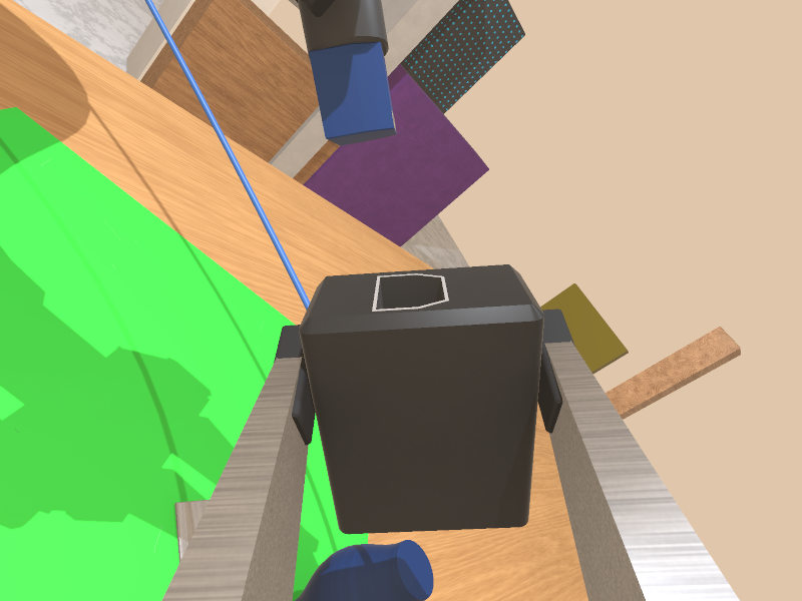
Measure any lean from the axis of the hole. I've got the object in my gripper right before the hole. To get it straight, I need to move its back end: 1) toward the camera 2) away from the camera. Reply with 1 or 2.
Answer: 1

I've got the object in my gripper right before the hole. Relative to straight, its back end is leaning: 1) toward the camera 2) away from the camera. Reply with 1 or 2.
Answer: 2

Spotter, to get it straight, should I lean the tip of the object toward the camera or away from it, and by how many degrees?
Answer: Away from the camera, 11°

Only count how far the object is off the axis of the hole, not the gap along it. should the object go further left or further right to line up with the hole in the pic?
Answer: further right

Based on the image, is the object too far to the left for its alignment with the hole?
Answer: Yes

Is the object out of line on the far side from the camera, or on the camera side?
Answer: On the far side from the camera, 14.4 mm.

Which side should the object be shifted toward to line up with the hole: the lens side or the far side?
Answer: the lens side

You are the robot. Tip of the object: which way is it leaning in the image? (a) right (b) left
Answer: a

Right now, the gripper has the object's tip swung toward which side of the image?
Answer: Right

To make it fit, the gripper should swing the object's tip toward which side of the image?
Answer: Left
